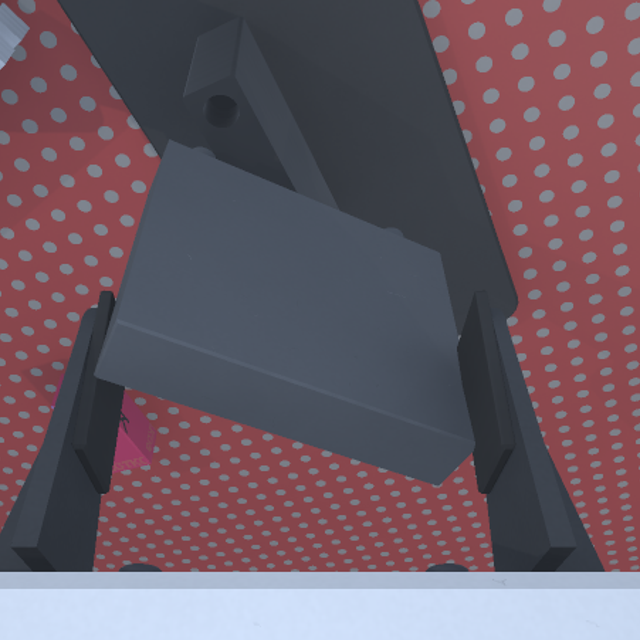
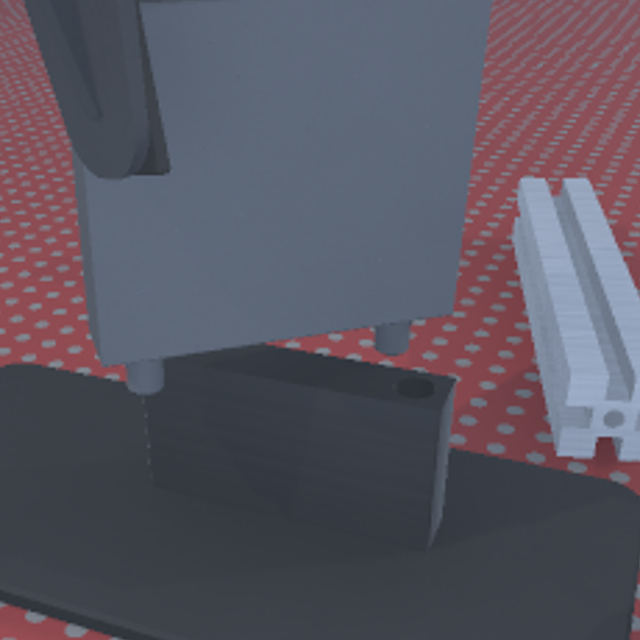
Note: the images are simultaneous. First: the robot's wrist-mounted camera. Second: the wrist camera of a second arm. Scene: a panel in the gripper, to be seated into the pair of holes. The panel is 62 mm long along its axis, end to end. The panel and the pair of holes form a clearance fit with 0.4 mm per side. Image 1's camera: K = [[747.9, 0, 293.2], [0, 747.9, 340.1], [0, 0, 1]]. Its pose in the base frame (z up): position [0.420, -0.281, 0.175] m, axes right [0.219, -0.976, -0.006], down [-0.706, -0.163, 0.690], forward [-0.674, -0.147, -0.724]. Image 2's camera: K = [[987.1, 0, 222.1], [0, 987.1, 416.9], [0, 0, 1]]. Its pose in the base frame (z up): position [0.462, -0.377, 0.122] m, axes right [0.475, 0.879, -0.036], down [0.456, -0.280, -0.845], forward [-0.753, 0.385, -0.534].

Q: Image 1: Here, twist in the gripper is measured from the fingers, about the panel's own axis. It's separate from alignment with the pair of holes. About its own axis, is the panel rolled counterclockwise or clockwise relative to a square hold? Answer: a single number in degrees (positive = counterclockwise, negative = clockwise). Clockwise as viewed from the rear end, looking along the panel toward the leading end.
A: -25
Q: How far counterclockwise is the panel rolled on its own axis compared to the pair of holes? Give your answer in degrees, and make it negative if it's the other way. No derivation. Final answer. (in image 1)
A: 40
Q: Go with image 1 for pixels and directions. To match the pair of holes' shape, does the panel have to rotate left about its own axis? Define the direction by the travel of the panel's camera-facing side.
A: No
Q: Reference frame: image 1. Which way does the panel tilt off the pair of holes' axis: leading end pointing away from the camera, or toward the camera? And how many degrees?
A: 1 degree away
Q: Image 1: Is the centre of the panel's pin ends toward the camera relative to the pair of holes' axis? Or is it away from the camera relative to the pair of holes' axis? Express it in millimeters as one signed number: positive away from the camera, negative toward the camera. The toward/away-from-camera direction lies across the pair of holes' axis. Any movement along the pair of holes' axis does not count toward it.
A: -1.5
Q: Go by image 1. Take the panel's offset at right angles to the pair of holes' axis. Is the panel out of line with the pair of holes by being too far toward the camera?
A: Yes
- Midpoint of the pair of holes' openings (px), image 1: (270, 198)
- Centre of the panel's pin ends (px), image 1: (299, 200)
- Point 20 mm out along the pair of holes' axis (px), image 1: (267, 253)
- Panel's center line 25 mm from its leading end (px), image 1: (297, 270)
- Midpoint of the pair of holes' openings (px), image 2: (292, 365)
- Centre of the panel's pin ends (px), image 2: (271, 367)
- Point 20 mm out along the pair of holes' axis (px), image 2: (292, 261)
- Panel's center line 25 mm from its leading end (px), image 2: (274, 232)
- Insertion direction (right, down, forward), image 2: [0.04, 0.84, 0.53]
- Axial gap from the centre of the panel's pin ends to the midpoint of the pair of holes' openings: 2.6 mm
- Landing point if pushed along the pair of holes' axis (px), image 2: (272, 380)
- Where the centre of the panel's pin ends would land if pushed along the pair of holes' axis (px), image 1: (299, 193)
